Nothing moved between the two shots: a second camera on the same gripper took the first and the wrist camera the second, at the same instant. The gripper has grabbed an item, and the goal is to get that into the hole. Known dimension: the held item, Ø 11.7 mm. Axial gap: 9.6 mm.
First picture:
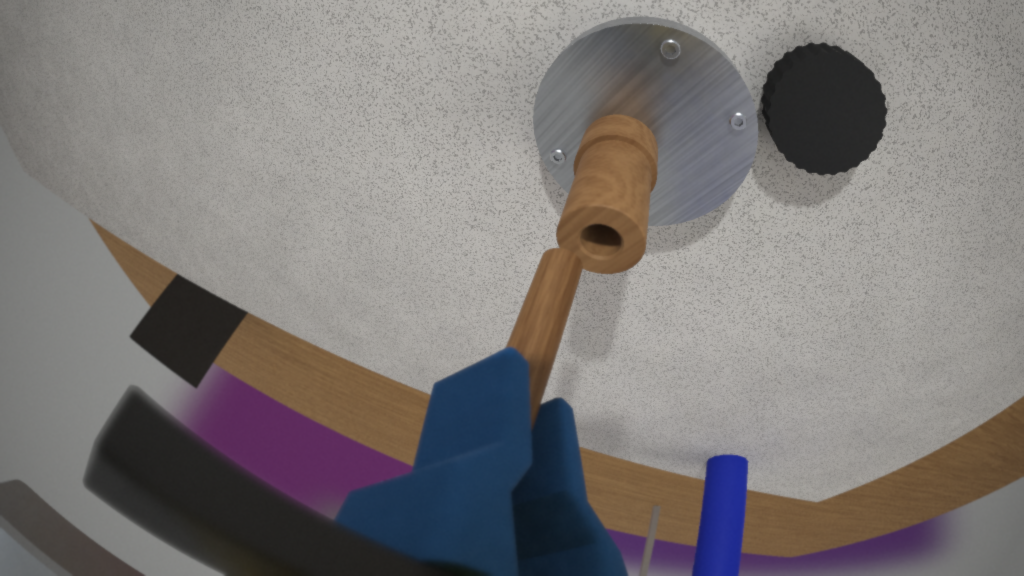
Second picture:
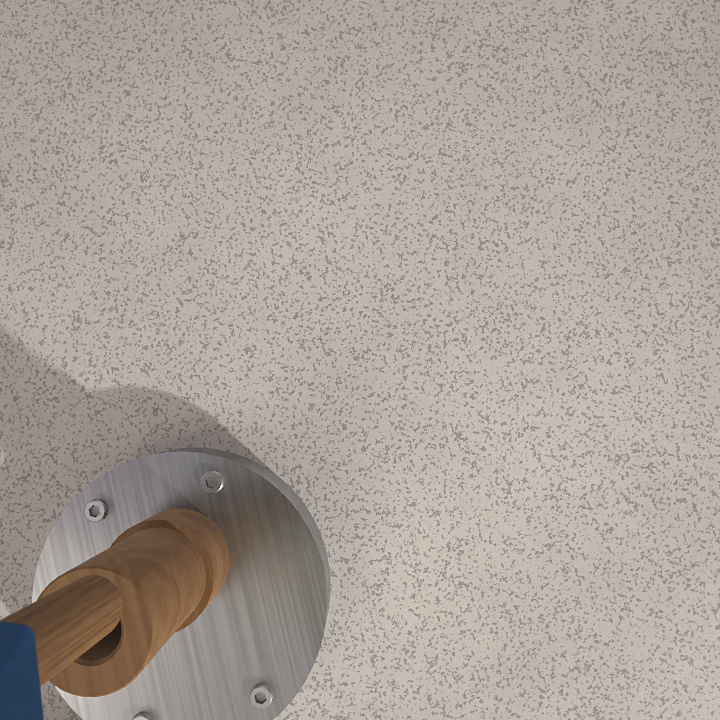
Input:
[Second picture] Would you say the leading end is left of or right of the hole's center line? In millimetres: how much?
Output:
Right, 4 mm
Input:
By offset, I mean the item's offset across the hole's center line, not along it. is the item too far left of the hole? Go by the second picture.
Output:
no
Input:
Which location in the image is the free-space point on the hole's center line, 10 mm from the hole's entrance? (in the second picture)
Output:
x=66, y=652
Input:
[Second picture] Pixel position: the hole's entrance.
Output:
x=90, y=631
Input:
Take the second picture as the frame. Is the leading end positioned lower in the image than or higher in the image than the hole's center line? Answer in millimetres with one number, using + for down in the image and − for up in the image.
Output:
-8
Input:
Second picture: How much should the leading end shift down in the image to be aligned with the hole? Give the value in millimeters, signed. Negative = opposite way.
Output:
+8
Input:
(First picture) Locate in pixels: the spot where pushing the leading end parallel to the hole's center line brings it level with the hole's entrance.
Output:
x=568, y=241
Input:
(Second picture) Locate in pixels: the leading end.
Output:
x=92, y=607
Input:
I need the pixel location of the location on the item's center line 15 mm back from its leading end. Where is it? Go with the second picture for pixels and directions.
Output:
x=50, y=634
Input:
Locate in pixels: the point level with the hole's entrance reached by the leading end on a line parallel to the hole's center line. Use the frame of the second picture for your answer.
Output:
x=113, y=591
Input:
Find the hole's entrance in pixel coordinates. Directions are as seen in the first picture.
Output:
x=600, y=242
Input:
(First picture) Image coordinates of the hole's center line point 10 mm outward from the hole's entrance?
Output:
x=594, y=266
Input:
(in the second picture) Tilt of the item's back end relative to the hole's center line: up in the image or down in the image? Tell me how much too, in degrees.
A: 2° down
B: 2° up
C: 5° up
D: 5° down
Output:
B
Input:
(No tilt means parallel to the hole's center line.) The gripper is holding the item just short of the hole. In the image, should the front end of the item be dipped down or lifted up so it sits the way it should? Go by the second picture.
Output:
up
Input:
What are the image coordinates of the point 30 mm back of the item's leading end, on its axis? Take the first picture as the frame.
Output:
x=529, y=354
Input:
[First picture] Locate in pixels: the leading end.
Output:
x=561, y=263
